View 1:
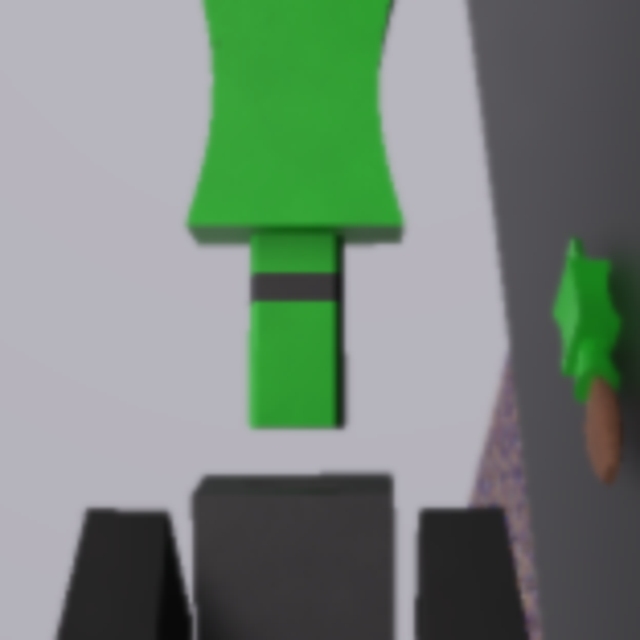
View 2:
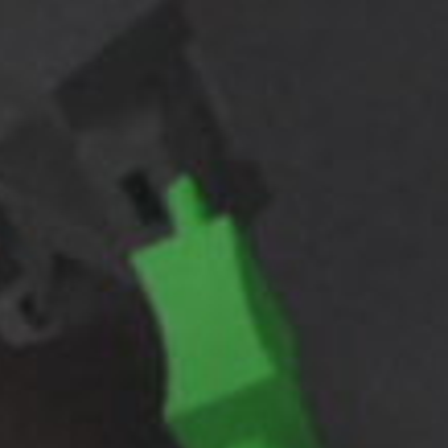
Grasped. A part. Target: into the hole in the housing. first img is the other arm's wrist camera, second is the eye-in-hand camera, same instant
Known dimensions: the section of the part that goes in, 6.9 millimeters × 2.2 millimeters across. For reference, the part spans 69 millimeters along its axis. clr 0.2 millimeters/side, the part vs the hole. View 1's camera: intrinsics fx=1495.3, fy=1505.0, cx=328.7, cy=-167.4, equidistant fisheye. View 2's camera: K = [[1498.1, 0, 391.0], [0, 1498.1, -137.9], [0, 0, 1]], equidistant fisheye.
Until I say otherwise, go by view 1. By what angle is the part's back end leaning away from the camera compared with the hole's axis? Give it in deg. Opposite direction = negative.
+10

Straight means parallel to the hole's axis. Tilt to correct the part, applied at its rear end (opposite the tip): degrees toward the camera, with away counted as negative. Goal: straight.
10°

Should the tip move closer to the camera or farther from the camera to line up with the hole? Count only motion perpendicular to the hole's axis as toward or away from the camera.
closer

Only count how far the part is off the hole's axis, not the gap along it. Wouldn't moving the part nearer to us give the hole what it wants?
Yes

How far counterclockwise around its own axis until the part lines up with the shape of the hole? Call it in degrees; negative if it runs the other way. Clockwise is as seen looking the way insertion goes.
-1

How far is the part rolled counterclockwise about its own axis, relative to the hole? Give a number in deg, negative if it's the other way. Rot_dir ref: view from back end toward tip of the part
+1
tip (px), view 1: (296, 428)
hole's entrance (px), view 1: (295, 484)
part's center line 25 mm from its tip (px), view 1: (297, 86)
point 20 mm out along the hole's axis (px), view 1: (290, 189)
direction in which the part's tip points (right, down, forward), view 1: [0.00, 0.91, -0.42]
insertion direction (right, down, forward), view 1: [0.02, 0.97, -0.26]
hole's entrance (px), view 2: (144, 199)
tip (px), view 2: (190, 205)
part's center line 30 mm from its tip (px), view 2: (251, 430)
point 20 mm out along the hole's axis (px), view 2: (135, 346)
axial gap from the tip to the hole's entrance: 3 mm
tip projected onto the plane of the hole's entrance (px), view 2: (190, 184)
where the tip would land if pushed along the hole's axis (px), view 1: (297, 472)

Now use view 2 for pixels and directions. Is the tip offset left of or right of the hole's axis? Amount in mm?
right, 4 mm

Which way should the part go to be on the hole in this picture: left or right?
left
